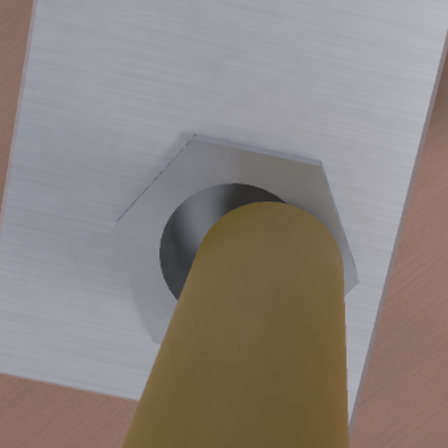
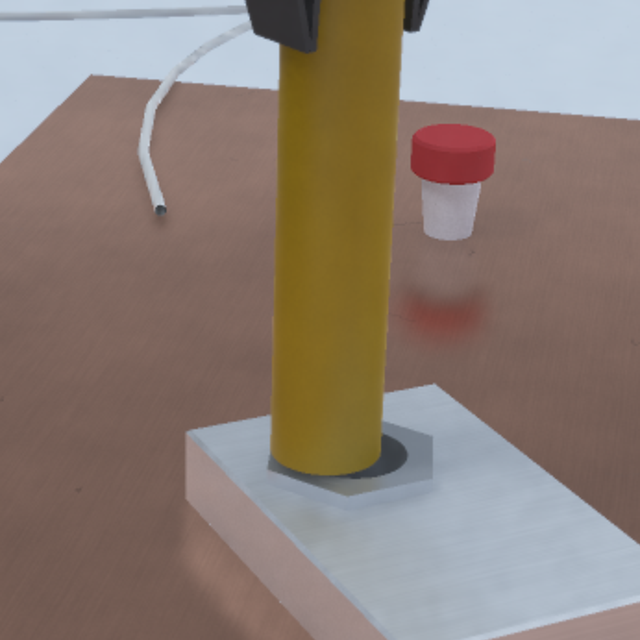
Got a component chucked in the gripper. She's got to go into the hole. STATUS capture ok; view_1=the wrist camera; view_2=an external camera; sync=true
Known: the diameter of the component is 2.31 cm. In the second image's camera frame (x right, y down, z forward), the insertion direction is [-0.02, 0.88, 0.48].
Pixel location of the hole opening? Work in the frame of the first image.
(235, 256)

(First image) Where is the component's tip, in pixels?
(269, 273)

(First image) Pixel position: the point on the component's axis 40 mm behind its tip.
(248, 396)

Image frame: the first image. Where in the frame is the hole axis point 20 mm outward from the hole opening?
(221, 306)

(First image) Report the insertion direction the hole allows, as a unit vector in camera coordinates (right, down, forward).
[0.00, -0.23, 0.97]

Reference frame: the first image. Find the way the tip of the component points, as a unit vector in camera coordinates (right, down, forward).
[0.00, -0.23, 0.97]

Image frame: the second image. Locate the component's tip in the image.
(325, 449)

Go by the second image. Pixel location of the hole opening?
(351, 452)

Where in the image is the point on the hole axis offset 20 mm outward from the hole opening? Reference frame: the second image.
(355, 365)

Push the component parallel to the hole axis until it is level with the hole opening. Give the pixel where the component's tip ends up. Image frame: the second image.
(325, 455)

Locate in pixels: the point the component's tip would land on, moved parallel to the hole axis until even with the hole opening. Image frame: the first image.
(269, 270)

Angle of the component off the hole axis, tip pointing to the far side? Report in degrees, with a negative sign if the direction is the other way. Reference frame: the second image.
0

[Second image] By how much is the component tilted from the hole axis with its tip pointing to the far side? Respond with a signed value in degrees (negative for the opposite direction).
0

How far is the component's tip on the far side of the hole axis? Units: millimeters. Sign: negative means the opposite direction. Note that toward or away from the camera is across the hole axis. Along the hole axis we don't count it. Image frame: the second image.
-1.8

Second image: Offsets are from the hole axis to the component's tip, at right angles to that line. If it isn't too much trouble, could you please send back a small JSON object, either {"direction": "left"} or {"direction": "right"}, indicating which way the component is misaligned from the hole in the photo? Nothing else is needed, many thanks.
{"direction": "left"}

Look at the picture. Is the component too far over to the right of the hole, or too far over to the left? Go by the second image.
left

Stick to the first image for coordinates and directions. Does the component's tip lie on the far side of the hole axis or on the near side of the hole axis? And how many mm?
far side, 1.0 mm

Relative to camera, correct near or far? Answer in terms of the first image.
Near
